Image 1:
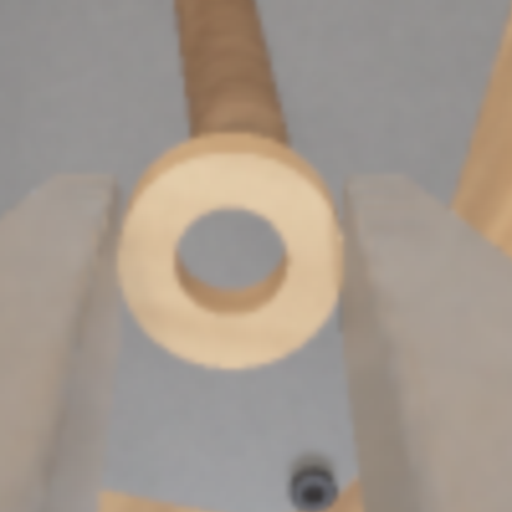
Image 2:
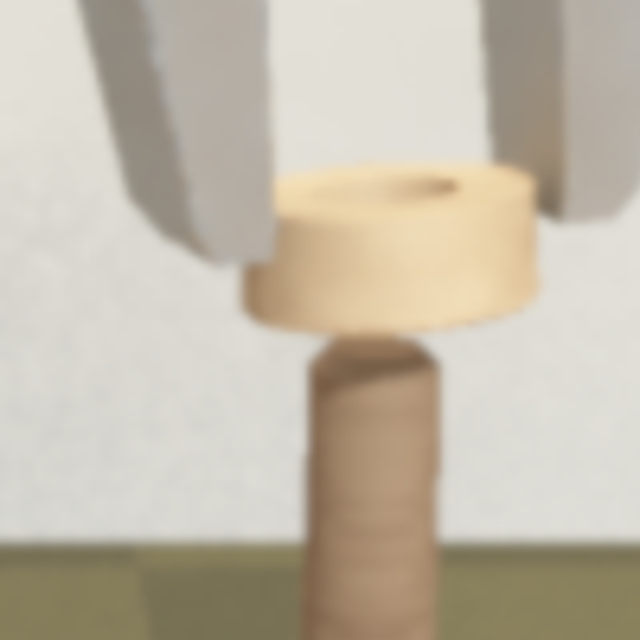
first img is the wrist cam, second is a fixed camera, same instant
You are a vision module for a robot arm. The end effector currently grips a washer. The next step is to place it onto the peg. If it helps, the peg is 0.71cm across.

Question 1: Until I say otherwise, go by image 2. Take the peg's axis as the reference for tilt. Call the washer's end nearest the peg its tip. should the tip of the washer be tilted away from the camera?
yes

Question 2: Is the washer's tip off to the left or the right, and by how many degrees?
The right, 5°

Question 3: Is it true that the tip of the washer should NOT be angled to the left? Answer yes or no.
no

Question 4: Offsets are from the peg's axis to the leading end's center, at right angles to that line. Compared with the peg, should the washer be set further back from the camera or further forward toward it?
Further back

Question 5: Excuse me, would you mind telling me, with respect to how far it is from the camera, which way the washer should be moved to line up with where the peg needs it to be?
Farther from the camera

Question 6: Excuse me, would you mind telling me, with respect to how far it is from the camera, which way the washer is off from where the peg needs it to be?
Too near the camera

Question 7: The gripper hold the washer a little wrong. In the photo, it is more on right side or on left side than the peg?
Right side

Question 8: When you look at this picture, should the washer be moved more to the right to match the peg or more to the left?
left
